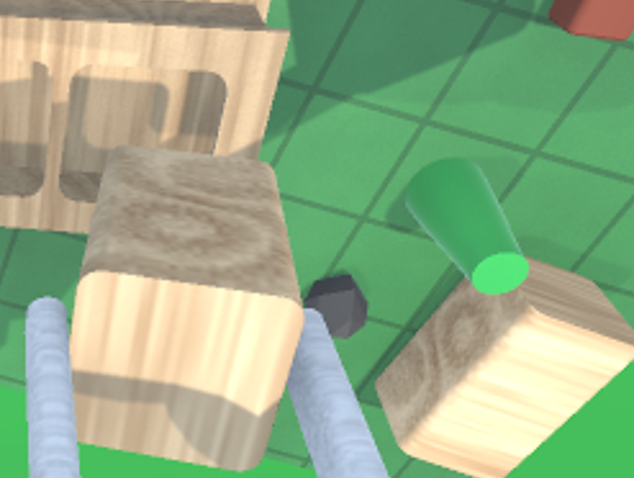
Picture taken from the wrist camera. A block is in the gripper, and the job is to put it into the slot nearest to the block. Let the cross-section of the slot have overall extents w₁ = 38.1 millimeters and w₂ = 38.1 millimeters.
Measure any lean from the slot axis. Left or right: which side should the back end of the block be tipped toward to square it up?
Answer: Right

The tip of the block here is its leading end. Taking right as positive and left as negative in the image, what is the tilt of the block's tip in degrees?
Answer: 4.5°

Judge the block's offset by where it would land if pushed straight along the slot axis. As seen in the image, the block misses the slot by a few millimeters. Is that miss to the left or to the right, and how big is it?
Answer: To the right, 6.1 mm

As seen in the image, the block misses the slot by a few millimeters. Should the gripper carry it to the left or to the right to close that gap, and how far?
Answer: To the left, 6.1 mm

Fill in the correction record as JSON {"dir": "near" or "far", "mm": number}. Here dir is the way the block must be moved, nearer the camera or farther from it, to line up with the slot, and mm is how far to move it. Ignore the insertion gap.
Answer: {"dir": "near", "mm": 2.8}

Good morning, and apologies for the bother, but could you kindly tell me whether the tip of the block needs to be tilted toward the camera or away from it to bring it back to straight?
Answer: Toward

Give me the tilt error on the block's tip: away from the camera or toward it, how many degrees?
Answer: Away from the camera, 6.9°
